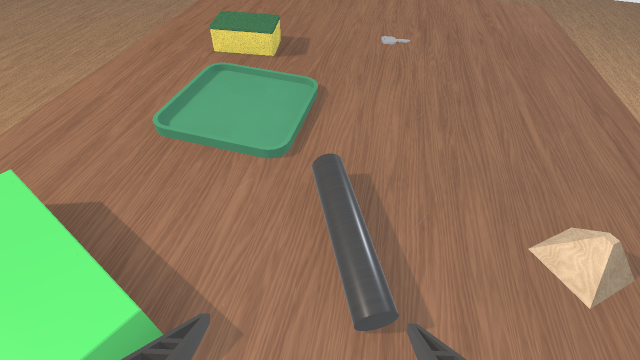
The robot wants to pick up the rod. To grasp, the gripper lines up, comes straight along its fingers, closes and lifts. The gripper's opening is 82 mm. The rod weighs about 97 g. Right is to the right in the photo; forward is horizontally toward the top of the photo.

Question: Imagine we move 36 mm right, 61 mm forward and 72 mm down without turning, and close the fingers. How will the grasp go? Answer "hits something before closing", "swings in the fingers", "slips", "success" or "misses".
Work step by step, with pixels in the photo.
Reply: Open fingertips: (302, 271) and (417, 277)
Their height above the table: 18 mm
Way in: clear.
The fingers overlap it by 22 mm from their tips.
Width at the pads: 30 mm
Once gripped, the pads press on it about 20° from head-on.
Weight: about 97 g
Center of mass: (347, 228)
The pads can hold that.
Answer: success

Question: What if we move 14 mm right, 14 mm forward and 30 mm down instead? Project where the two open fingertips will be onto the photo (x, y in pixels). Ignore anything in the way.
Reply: (255, 313) and (415, 321)
